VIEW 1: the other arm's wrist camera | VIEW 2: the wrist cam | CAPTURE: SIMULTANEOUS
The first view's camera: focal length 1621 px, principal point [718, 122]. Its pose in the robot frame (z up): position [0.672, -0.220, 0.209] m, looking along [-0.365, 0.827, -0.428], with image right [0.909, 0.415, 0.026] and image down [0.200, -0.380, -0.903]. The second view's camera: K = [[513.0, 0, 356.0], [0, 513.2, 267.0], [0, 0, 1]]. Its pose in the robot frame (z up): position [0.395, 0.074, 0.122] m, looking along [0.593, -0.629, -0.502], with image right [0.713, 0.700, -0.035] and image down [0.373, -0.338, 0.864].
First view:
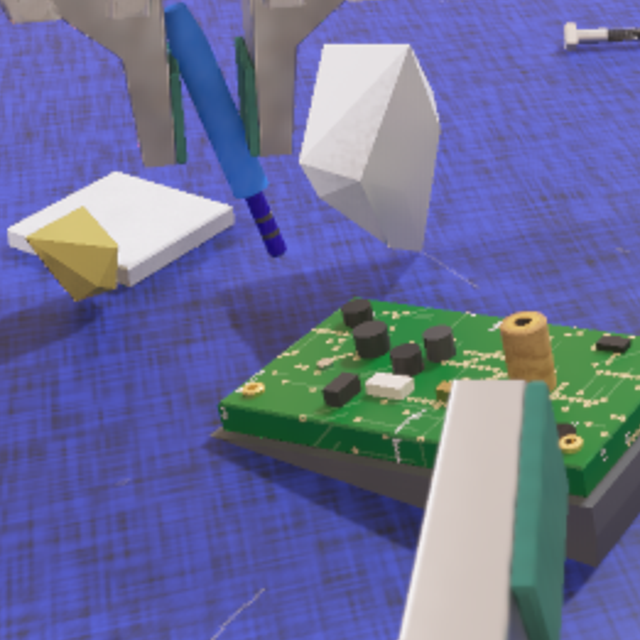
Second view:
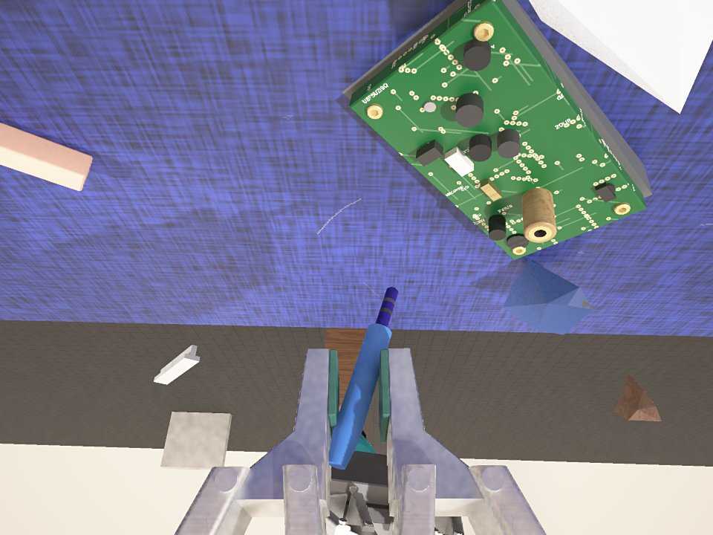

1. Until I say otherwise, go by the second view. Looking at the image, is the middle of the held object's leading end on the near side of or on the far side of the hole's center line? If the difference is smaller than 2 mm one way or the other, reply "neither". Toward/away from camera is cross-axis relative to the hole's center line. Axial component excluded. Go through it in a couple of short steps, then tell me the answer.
The second view: tip at [392, 289], hole at [540, 233]
The first view: tip at [279, 253], hole at [522, 321]
Let g be the gap along the axis, d the offset away from the second view's camera, and s the offset to the right in the second view
s ≈ -42.3 mm
In the second view it looks 11.6 mm out along the axis: 0.76 g + 0.64 d + 0.11 s = 11.6
In the first view it looks 20.9 mm out along the axis: 0.89 g - 0.44 d + 0.15 s = 20.9
Solving: g = 27.2 mm, d = -6.9 mm
So: near side
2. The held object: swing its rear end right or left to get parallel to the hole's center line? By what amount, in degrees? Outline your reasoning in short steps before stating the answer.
Tip at [392, 289]
50 mm back along its center line: [337, 462]
If it were straight, that would be at [371, 470]
The difference has a component of 32.8 px left
At about 4.3 px/mm, that's 32.8 / 4.3 = 7.6 mm
Its rear end leans asin(7.6 / 50) = 9° that way, so its tip points right
So: right, 9 degrees
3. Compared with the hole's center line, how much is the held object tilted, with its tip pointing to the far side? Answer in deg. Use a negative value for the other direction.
+2
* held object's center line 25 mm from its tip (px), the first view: [228, 136]
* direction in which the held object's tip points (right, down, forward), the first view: [0.26, 0.88, 0.40]
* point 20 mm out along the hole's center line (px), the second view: [544, 286]
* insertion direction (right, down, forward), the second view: [0.14, -0.80, 0.58]
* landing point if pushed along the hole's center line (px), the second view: [401, 218]
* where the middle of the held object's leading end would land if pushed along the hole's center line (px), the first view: [308, 378]
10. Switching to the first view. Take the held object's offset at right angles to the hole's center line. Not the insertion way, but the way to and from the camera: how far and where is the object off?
3.7 mm too close to the camera
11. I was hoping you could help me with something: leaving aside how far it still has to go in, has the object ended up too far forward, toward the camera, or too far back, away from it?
forward
